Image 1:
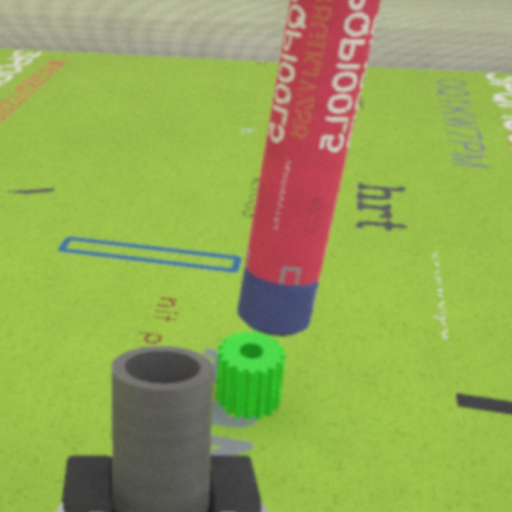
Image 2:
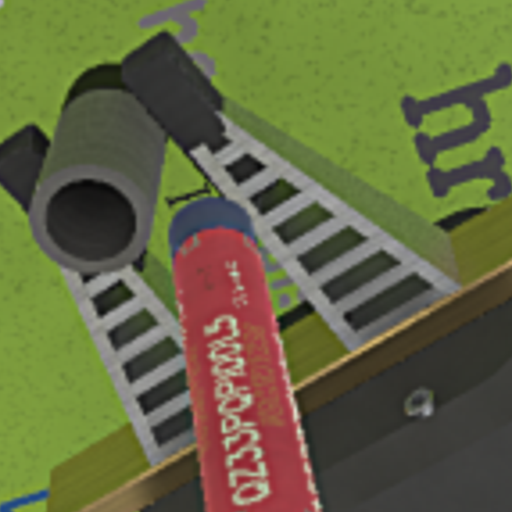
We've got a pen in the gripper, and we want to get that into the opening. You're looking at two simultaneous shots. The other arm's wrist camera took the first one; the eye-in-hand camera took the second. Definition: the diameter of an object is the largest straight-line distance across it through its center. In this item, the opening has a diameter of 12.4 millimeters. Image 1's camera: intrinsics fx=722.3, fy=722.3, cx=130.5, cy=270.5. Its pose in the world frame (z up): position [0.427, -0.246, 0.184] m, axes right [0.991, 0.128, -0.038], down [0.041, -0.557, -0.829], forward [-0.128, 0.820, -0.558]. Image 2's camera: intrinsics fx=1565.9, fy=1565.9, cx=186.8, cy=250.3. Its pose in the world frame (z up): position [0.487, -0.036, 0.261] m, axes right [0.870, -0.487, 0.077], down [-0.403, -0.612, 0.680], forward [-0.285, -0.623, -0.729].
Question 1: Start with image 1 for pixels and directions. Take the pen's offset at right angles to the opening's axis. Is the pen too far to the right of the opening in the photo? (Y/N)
Y
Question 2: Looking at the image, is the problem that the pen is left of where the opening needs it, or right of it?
It's right of it.
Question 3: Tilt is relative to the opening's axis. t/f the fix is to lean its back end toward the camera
false
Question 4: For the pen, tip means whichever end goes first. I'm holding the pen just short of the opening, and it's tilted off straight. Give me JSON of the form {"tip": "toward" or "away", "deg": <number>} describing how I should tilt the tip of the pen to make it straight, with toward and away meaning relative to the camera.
{"tip": "toward", "deg": 6}
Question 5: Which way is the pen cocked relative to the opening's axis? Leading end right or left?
Left
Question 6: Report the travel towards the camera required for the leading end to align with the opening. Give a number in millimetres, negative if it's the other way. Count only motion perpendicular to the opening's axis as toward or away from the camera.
-4.2
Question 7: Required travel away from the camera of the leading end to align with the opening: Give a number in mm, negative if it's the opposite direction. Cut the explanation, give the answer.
+4.2
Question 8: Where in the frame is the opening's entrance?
[162, 366]
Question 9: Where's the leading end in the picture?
[271, 321]
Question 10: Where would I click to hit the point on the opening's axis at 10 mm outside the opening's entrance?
[163, 308]
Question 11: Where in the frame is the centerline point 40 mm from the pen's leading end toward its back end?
[326, 44]
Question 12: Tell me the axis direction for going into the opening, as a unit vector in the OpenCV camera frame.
[0.00, 0.95, 0.30]
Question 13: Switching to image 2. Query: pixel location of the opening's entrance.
[90, 220]
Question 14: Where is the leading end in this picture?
[210, 230]
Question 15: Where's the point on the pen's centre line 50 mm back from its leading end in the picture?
[258, 486]
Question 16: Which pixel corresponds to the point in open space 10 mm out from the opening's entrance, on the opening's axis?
[81, 257]
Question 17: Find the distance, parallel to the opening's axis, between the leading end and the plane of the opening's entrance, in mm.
10.3 mm
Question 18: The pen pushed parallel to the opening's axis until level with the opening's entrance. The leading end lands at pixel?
[214, 193]
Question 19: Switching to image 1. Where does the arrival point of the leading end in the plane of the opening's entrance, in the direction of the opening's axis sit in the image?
[267, 384]
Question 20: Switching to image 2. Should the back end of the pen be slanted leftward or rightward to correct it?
It should be slanted leftward.
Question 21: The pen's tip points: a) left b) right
a
